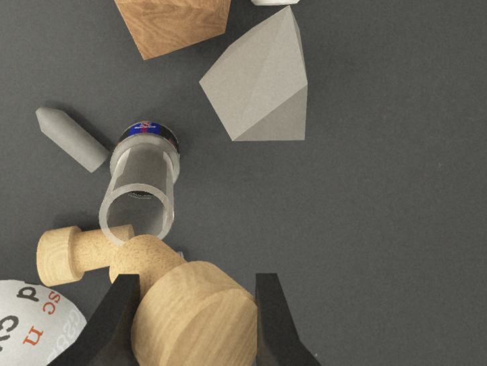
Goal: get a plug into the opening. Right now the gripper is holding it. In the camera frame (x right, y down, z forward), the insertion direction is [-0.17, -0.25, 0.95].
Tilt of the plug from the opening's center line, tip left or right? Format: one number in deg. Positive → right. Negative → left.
-26
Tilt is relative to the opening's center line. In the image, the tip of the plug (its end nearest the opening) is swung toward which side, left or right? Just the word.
left
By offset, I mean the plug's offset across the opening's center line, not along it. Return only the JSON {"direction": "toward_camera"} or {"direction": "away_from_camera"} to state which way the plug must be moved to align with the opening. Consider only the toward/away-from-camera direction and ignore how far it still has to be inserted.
{"direction": "toward_camera"}
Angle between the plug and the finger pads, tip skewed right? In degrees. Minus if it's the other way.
-37
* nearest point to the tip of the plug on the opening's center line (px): (132, 243)
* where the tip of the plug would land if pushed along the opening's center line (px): (142, 236)
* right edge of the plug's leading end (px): (165, 259)
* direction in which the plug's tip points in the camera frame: [-0.60, -0.13, 0.79]
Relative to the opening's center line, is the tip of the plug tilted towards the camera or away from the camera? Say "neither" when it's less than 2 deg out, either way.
away
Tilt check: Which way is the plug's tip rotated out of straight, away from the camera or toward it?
The tip is rotated 10° away from the camera.
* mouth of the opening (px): (136, 217)
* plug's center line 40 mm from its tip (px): (203, 336)
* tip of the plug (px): (139, 263)
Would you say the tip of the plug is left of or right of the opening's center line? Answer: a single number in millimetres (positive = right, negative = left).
3.1
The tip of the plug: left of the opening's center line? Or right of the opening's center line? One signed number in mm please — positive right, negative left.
3.1
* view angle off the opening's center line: 29 deg
